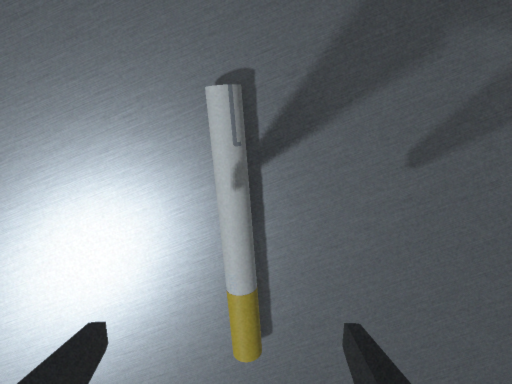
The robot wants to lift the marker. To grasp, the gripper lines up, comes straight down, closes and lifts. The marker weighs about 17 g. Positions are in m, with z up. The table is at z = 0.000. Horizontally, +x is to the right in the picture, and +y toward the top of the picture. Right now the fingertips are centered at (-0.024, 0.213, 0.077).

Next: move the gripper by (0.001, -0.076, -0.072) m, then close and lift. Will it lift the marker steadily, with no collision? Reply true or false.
false

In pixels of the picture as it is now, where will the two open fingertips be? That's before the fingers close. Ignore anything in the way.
(180, 361) and (301, 361)

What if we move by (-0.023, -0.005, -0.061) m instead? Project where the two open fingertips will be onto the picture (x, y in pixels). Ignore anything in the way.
(116, 255) and (260, 256)

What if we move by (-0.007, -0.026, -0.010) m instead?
(106, 378) and (308, 378)

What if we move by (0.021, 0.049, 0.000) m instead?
(169, 167) and (438, 170)
